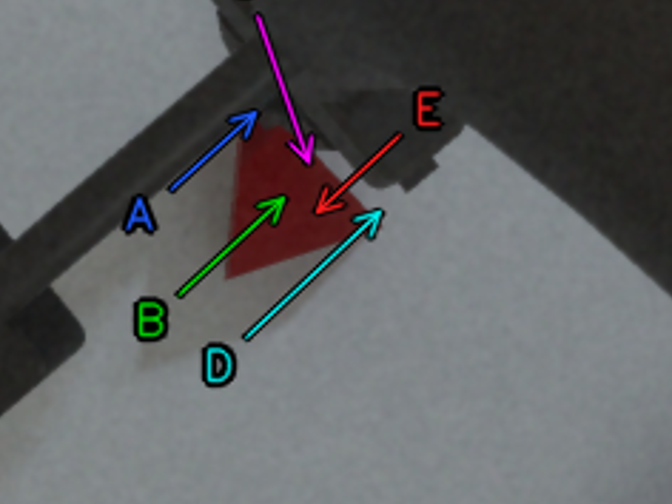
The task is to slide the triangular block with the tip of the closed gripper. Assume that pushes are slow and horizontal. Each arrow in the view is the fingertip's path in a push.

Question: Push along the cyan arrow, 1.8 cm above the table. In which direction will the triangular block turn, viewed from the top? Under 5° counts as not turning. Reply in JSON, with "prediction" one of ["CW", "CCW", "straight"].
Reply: {"prediction": "CCW"}
